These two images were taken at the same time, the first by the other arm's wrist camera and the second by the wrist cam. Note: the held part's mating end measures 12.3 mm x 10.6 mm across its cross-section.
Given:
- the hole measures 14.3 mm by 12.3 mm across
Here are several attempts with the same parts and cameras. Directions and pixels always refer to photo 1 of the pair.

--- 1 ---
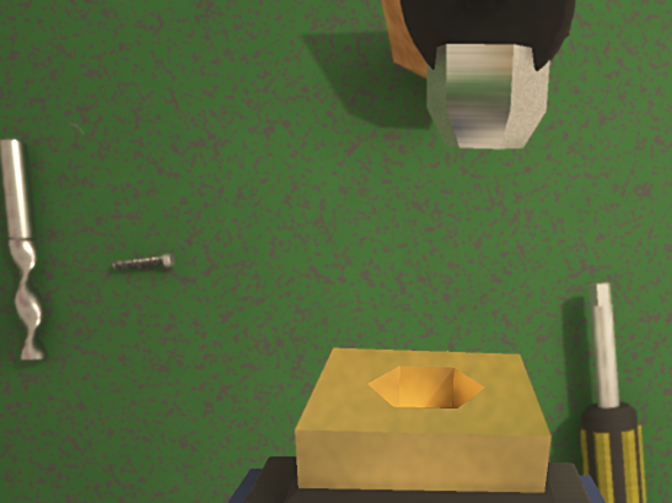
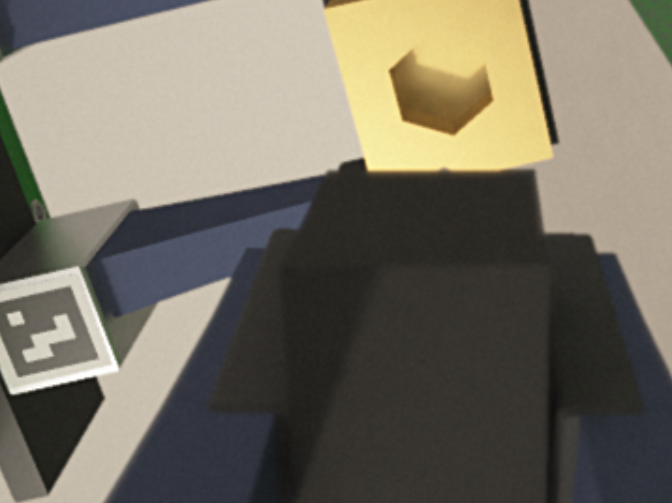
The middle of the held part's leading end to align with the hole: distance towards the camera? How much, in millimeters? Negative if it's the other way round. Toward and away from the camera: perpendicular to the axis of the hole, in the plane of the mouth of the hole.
0
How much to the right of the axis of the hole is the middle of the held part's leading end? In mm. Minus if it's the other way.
5
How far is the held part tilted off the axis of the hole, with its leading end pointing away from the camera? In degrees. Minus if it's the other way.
1.4
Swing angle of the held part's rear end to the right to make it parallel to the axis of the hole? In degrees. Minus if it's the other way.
1.8
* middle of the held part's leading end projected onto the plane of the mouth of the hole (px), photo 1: (469, 387)

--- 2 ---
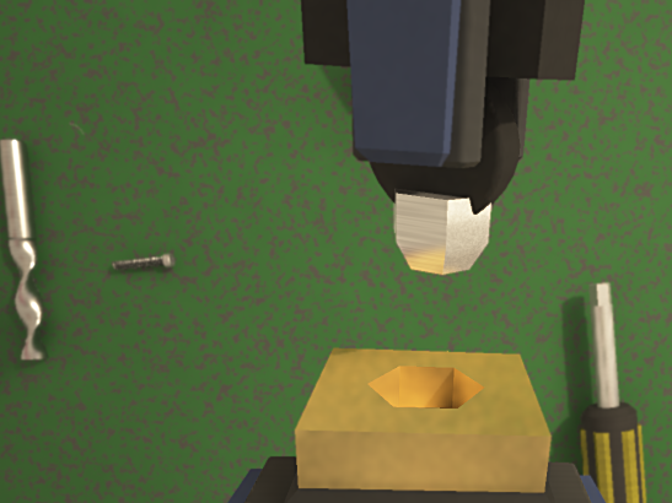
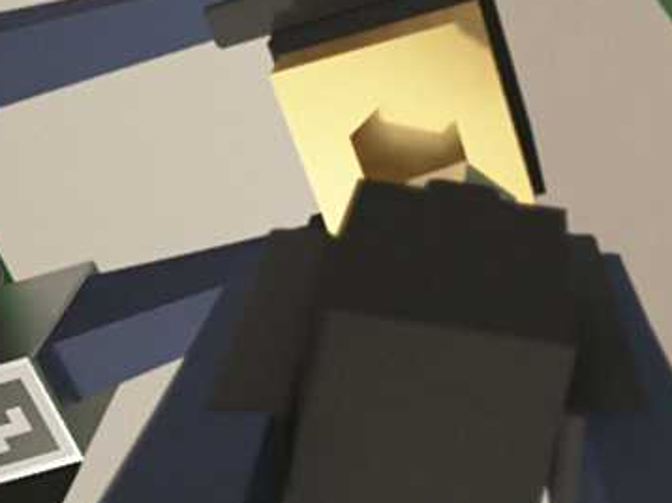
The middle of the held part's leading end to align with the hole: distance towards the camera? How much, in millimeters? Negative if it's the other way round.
6
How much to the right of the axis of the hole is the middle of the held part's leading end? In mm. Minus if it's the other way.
1
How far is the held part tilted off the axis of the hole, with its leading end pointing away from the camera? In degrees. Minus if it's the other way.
5.3
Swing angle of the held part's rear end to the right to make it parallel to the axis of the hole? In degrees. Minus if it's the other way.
0.0
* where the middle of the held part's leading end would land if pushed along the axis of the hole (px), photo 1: (434, 368)

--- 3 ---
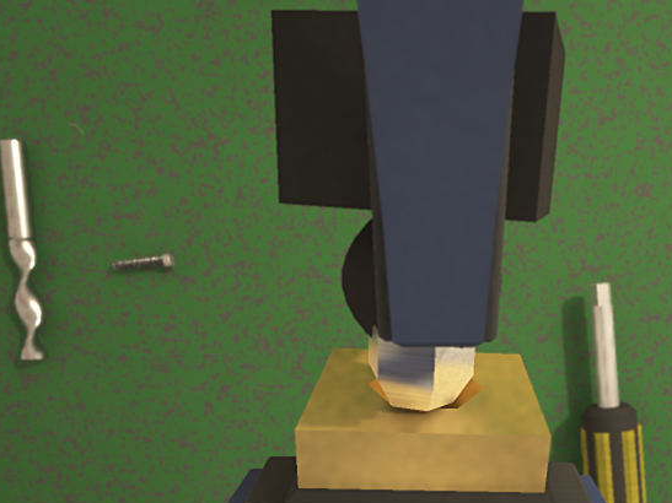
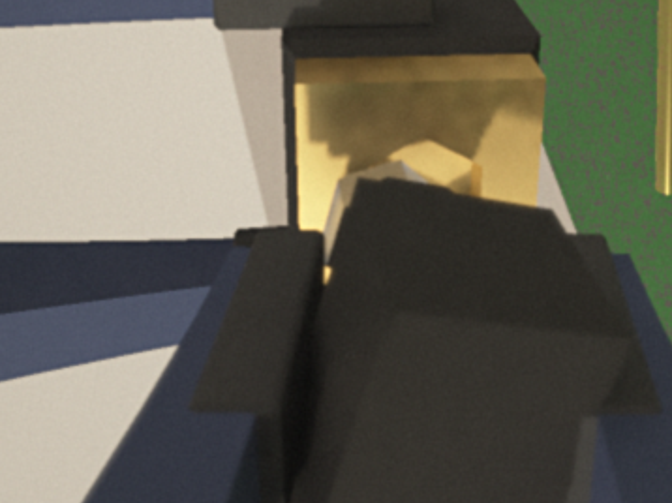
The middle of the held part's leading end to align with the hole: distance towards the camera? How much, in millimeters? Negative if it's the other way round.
-4
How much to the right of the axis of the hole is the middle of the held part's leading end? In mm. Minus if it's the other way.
-1
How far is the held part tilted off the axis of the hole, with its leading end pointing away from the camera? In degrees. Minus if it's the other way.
-3.4
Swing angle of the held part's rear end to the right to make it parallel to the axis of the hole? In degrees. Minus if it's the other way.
-0.4
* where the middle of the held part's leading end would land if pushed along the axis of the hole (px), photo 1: (418, 400)

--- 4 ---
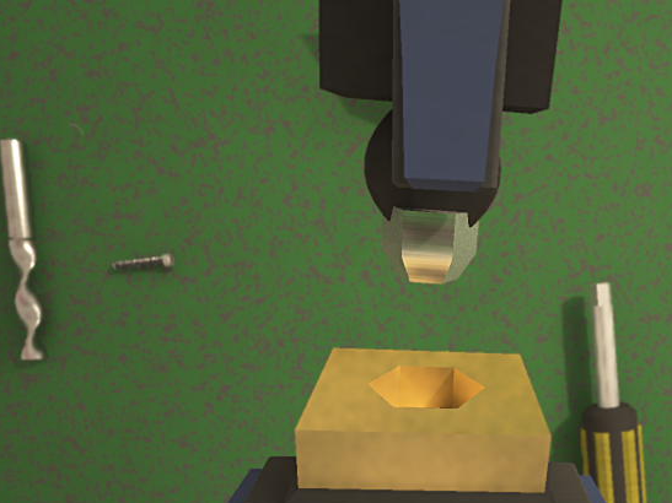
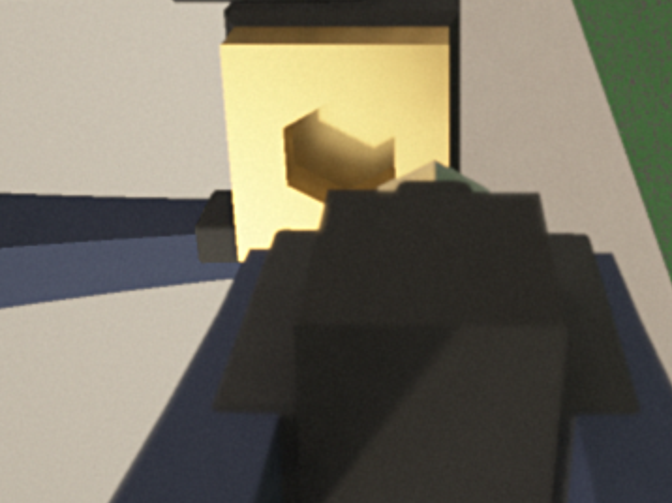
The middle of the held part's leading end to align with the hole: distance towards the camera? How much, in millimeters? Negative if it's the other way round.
11
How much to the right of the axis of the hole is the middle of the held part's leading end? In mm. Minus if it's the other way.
0
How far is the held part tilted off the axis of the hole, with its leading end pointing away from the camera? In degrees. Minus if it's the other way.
-0.2
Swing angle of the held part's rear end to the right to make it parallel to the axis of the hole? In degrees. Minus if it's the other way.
-1.6
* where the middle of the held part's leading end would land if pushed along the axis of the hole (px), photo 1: (424, 354)

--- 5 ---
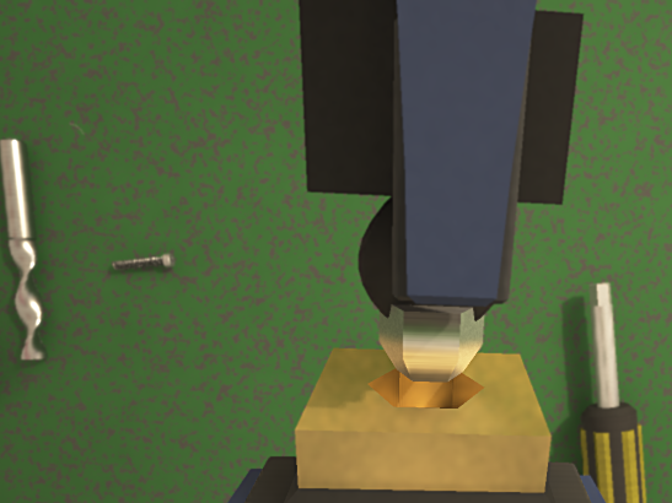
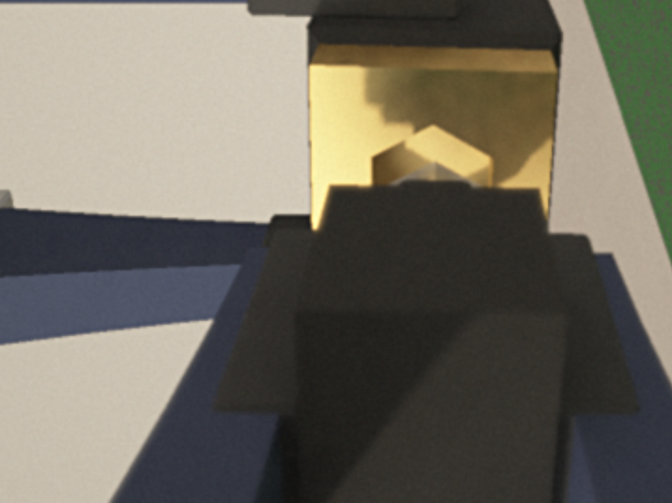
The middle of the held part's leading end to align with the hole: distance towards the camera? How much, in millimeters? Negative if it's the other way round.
0
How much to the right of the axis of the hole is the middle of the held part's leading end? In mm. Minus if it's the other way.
0
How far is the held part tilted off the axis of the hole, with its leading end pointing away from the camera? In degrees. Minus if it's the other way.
0.0
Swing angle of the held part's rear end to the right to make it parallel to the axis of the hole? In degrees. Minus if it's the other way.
0.0
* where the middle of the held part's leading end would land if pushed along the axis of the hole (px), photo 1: (429, 384)
